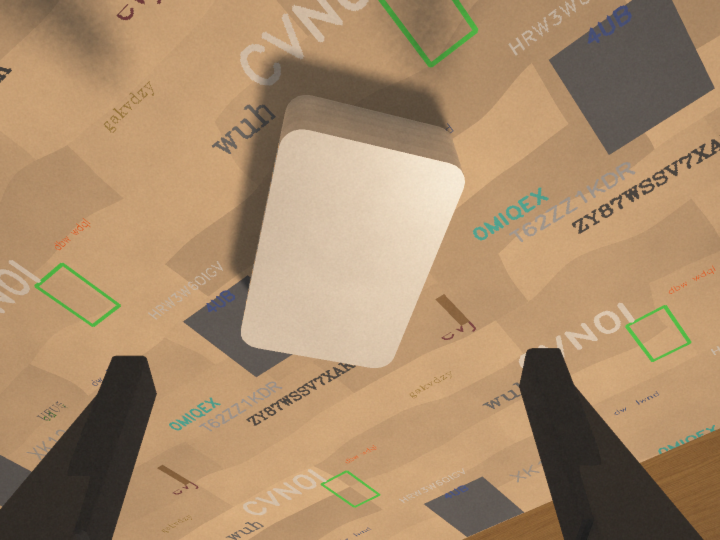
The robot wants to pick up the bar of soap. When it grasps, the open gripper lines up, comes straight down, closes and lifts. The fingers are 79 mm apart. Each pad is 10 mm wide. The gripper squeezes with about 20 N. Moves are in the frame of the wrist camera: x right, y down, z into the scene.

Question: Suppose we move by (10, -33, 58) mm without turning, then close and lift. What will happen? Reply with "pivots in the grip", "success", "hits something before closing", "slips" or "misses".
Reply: success

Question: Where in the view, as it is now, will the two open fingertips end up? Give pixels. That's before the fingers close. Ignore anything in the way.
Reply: (246, 235) and (505, 231)

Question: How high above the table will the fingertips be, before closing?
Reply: 15 mm

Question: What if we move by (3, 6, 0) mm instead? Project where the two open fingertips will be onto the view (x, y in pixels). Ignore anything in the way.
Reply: (166, 404) and (535, 397)

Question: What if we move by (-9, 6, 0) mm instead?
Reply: (108, 404) and (477, 397)

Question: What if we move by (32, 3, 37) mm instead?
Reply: (313, 365) and (603, 359)

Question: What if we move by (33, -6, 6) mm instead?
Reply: (310, 343) and (663, 337)
